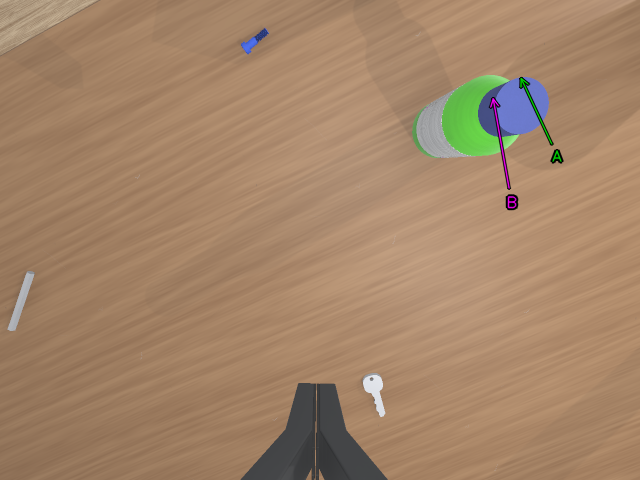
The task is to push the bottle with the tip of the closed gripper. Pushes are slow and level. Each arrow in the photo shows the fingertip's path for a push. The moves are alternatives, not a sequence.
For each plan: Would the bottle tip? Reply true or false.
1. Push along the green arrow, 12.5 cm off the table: true
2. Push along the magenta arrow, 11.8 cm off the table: true
